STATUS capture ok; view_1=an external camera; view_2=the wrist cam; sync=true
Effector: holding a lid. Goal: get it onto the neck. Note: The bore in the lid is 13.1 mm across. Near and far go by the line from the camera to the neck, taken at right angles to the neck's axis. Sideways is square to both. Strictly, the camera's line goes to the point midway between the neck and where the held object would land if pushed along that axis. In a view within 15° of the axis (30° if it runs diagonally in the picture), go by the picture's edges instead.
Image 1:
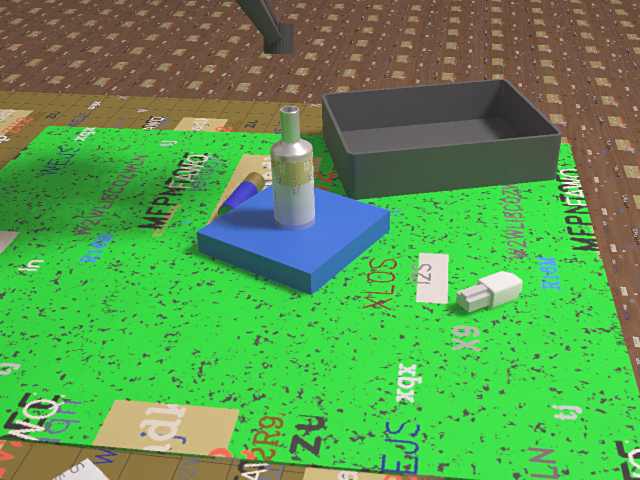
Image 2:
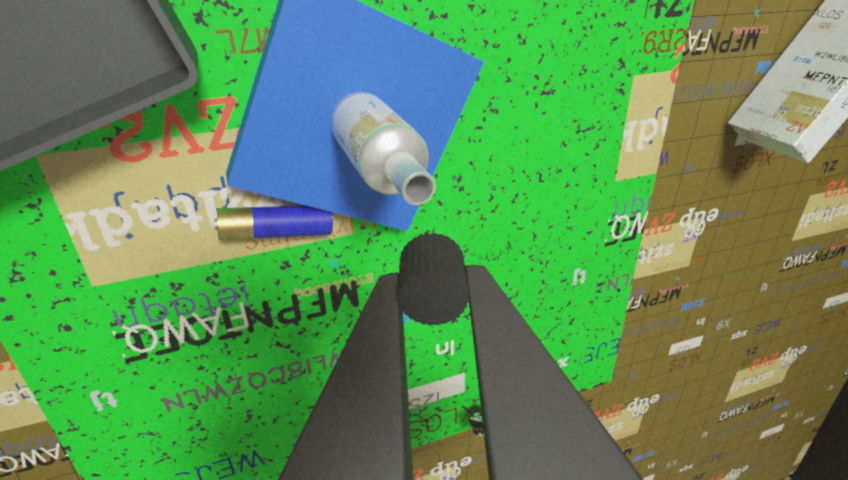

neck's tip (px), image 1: (289, 109)
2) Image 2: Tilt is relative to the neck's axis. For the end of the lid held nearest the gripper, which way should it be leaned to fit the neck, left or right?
right
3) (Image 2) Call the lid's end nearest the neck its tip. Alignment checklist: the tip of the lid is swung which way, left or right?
right
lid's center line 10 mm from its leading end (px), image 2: (433, 283)
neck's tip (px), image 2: (419, 189)
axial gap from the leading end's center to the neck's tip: 30.3 mm
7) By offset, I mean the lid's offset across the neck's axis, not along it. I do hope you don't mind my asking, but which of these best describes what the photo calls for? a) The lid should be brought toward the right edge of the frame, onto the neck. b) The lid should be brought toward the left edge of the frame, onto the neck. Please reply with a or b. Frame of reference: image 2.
a
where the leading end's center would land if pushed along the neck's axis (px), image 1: (281, 103)
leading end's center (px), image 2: (431, 260)
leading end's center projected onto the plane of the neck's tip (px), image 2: (396, 211)
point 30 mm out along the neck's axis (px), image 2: (458, 233)
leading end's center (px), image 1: (278, 53)
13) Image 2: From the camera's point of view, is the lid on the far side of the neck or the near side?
The far side
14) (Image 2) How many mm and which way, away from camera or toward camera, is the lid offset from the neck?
1.2 mm away from the camera.
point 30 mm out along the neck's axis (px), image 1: (286, 58)
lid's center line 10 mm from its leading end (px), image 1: (278, 35)
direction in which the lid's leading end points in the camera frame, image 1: [0.01, 0.98, 0.20]
